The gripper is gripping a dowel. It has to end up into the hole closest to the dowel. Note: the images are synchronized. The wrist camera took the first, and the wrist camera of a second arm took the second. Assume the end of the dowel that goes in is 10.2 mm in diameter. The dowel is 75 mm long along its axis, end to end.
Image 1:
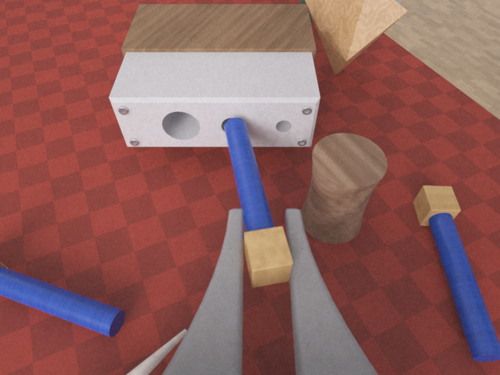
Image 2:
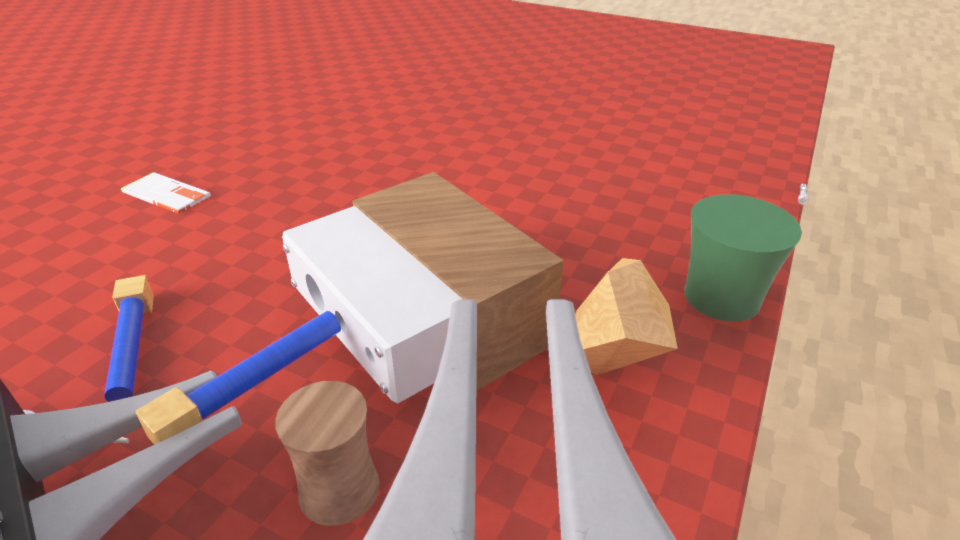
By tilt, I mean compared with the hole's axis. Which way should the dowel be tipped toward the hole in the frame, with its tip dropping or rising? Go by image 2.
dropping
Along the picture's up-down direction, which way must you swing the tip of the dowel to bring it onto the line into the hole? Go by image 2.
Downward
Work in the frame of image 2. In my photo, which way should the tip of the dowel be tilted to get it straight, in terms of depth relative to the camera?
Toward the camera
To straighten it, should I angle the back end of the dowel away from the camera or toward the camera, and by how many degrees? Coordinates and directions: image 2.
Away from the camera, 8 degrees
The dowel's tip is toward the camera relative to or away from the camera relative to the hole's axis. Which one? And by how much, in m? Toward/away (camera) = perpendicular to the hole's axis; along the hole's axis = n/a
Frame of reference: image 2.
0.003 m toward
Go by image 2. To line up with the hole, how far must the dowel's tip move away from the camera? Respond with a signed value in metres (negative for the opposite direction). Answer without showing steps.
0.003
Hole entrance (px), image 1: (232,126)
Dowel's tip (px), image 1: (235,126)
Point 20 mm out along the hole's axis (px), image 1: (230,157)
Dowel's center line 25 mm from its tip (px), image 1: (244,166)
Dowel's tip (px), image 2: (333,321)
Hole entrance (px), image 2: (340,322)
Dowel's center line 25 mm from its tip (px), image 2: (280,354)
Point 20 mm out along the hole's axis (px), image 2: (295,342)
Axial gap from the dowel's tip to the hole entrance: 0.004 m
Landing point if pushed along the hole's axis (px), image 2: (341,317)
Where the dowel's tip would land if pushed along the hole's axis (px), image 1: (235,120)
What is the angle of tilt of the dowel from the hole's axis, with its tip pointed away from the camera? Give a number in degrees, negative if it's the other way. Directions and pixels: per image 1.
1
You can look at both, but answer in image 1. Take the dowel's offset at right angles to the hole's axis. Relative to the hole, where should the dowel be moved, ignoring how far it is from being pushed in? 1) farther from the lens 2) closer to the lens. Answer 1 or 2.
1
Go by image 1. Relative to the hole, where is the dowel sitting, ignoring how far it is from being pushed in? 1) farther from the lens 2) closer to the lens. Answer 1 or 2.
2
